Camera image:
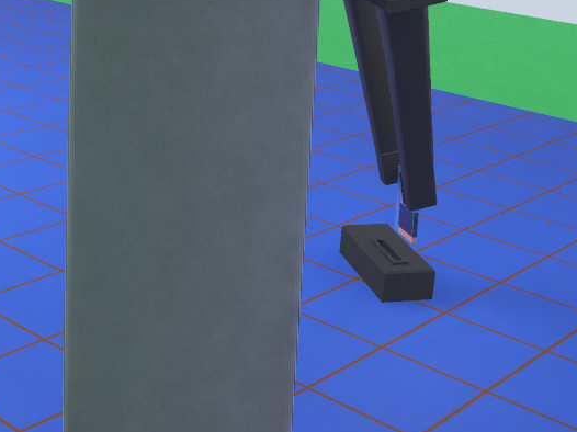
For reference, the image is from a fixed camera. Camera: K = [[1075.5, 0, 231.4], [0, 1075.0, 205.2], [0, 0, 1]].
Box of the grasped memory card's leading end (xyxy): [394, 229, 416, 243]
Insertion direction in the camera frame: [-0.05, 0.94, 0.34]
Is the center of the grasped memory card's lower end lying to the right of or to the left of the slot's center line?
Right
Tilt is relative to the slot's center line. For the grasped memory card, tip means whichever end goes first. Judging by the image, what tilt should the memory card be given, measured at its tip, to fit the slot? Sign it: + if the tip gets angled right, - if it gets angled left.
-2°
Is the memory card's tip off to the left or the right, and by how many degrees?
The right, 2°
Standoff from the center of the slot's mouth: 6.5 mm
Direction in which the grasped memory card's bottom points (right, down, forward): [-0.02, 0.96, 0.26]
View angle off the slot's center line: 68°
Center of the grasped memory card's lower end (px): (405, 236)
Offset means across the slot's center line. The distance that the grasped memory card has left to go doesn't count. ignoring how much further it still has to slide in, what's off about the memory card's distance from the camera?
it's too far
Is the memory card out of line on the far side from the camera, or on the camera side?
On the far side from the camera, 3.5 mm.
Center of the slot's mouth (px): (389, 249)
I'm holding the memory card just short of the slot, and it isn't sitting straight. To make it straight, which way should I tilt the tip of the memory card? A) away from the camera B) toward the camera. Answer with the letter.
A
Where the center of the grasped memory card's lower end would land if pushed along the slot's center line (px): (403, 248)
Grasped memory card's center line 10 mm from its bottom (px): (406, 216)
